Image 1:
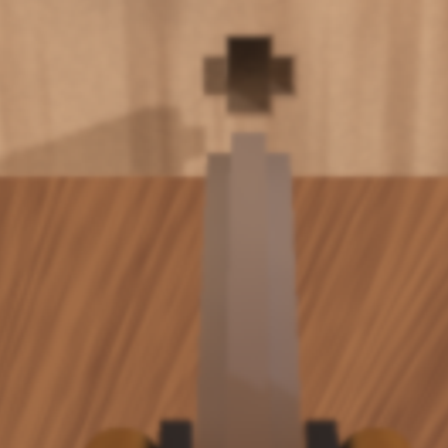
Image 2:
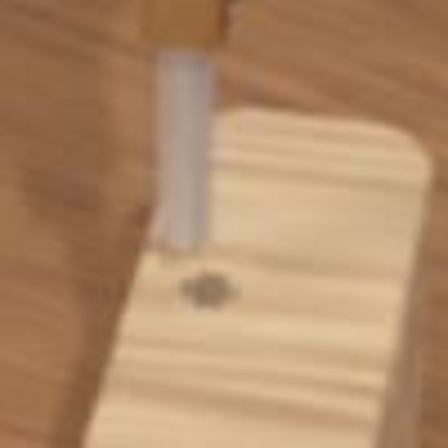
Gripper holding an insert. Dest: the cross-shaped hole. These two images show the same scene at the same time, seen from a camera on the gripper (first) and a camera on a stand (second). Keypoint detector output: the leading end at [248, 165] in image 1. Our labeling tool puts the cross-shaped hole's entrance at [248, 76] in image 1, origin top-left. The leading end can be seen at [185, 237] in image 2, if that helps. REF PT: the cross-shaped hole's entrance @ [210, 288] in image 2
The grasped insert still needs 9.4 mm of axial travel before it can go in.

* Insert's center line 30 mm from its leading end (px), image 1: [248, 376]
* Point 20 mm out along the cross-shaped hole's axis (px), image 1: [247, 193]
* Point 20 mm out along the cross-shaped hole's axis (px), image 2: [212, 185]
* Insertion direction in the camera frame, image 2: [0.04, 0.83, 0.55]
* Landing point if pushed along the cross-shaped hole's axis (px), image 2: [185, 285]
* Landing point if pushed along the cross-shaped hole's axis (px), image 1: [248, 112]
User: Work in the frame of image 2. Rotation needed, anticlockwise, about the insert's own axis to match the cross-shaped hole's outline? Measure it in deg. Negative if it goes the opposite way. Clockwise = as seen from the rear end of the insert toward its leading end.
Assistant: 0.0
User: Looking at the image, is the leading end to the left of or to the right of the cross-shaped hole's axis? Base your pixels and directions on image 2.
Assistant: Left
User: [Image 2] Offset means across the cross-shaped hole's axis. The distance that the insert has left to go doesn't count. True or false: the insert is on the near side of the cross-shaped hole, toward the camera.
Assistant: False
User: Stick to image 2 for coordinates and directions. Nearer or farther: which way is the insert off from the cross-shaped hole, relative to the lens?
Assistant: Farther
